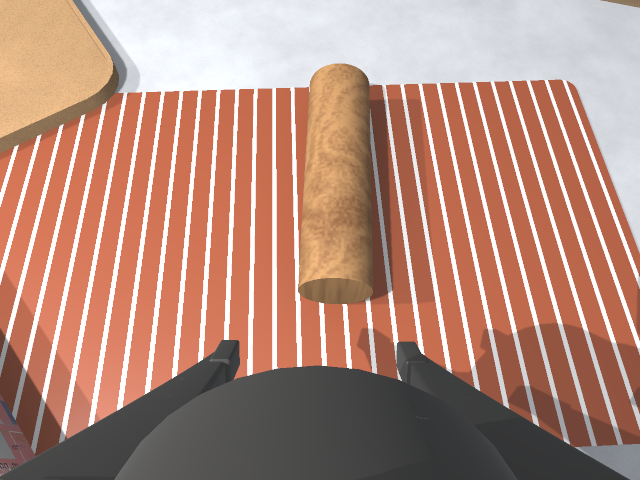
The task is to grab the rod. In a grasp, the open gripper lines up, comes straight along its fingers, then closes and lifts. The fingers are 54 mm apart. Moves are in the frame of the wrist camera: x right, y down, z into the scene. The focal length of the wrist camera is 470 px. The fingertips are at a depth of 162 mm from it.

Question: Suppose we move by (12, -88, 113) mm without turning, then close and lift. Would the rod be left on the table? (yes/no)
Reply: yes

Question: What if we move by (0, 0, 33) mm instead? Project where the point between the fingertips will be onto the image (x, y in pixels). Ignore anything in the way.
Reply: (318, 334)

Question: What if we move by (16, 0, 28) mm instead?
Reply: (358, 336)

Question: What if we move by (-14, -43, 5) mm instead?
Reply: (278, 228)

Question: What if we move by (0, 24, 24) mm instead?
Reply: (318, 400)

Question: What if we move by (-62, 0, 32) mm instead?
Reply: (169, 334)

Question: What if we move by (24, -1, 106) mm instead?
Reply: (360, 307)

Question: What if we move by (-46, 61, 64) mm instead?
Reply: (223, 448)

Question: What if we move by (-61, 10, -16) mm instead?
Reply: (120, 398)
